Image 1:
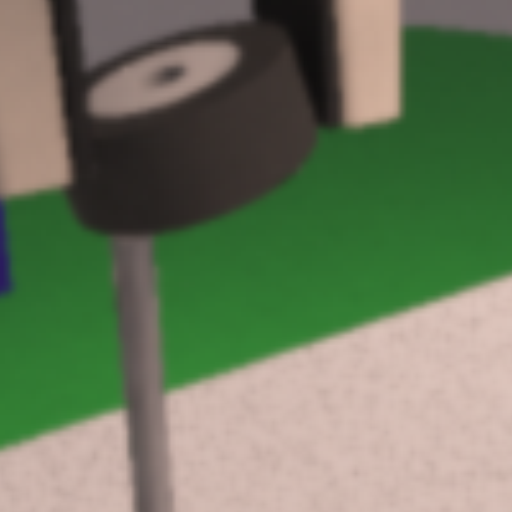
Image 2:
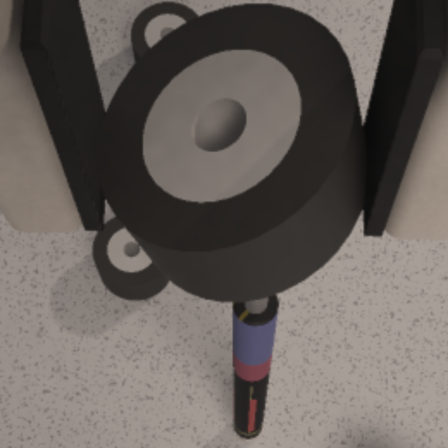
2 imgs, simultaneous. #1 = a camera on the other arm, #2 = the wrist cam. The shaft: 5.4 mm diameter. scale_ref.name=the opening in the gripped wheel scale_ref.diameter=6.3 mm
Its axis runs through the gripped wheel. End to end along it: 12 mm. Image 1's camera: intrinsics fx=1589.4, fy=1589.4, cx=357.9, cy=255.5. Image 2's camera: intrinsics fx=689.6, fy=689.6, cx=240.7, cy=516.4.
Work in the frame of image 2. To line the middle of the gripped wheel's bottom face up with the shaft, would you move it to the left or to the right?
right
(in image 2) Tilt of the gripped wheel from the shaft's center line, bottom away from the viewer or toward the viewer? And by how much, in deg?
0°
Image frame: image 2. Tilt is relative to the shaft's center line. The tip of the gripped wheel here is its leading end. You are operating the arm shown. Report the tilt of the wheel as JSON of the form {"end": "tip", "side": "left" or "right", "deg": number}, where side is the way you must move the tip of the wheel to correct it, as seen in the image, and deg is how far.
{"end": "tip", "side": "left", "deg": 18}
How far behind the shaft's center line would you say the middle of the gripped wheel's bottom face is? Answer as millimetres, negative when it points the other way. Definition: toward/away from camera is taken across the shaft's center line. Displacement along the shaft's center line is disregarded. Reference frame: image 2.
-20.5
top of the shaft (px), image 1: [131, 236]
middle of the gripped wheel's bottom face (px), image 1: [197, 175]
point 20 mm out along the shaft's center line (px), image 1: [118, 80]
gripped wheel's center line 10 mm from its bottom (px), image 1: [168, 96]
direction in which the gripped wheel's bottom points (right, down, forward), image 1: [0.29, 0.85, 0.44]
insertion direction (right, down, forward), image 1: [0.04, 0.96, 0.28]
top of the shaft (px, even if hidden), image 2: [267, 116]
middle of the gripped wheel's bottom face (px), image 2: [251, 194]
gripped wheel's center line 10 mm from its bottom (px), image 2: [225, 140]
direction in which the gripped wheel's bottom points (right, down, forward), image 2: [0.30, 0.17, 0.94]
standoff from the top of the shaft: 11.7 mm
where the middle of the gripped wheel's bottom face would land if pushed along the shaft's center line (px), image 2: [249, 245]
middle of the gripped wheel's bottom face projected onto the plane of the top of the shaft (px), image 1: [204, 272]
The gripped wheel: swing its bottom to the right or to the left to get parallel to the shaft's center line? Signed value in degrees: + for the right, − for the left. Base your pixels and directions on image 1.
-16
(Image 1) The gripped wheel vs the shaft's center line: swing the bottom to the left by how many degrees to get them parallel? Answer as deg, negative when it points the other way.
16
